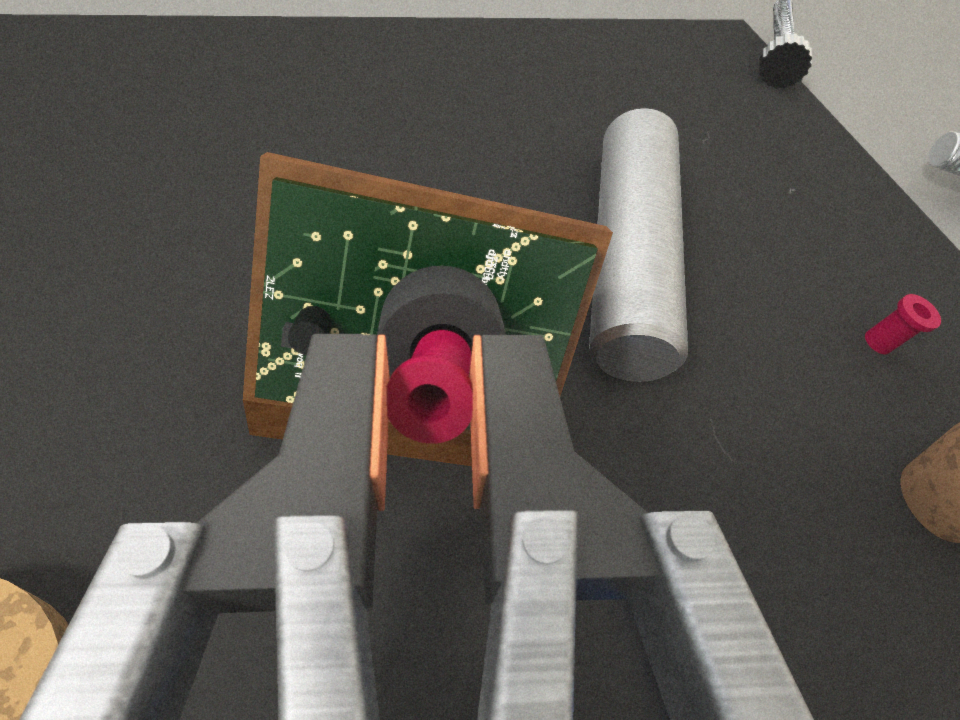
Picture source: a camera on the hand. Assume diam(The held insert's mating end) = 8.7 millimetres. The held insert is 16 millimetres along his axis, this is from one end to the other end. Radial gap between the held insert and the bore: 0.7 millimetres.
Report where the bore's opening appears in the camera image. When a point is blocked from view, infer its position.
(442, 353)
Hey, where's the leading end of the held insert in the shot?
(443, 356)
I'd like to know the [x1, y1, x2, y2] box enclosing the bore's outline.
[409, 324, 474, 382]
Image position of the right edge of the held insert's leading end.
(471, 357)
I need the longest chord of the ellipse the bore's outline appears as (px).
65
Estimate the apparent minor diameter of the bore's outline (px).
58
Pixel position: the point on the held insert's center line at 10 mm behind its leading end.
(435, 383)
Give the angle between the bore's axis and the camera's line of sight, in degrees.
26
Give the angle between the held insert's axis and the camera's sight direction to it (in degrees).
23
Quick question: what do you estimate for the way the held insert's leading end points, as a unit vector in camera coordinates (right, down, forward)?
[0.05, -0.37, 0.93]
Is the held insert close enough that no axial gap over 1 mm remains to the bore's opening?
Yes
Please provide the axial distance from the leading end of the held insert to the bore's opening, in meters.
0.0008
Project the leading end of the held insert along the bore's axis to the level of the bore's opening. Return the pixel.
(443, 354)
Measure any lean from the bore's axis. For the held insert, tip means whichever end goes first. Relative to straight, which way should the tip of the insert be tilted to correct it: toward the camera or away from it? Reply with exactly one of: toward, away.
toward
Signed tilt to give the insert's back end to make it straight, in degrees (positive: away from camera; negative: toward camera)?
+4°
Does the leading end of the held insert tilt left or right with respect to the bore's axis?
Right
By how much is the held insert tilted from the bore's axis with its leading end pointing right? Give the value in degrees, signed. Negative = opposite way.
+7
